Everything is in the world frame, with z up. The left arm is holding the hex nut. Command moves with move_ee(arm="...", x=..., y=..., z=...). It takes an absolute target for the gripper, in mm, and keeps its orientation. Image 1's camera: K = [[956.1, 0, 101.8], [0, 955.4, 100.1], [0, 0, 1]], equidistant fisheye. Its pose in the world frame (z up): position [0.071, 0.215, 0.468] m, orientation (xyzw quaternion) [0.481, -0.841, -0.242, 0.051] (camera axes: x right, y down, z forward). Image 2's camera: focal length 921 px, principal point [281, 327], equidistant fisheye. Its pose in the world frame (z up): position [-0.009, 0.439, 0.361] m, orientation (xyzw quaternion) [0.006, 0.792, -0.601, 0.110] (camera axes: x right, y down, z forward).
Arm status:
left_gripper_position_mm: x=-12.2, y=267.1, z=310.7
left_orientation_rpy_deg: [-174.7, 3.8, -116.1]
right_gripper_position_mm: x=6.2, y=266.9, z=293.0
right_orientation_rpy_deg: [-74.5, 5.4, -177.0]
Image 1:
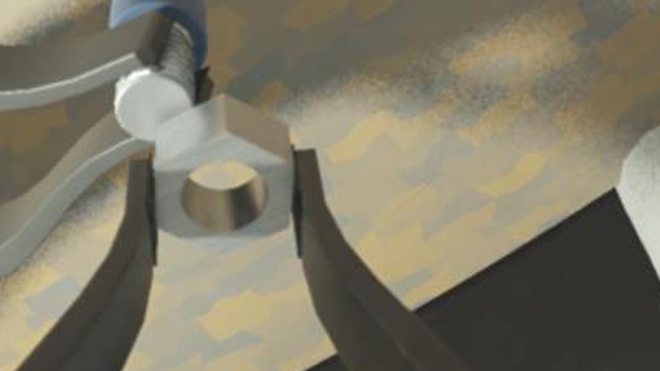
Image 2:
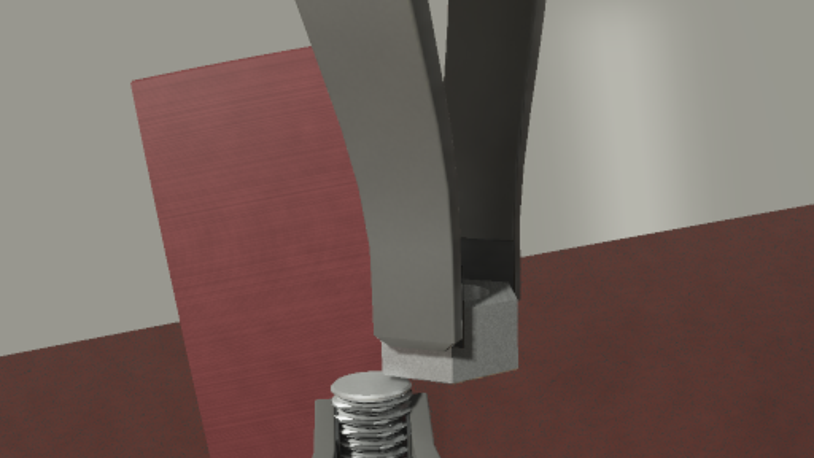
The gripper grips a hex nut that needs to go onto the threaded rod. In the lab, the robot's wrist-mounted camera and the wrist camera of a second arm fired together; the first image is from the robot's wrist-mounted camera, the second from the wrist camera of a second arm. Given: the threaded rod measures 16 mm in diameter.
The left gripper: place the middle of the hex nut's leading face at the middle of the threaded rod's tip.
move_ee(arm="left", x=3.0, y=273.7, z=310.7)
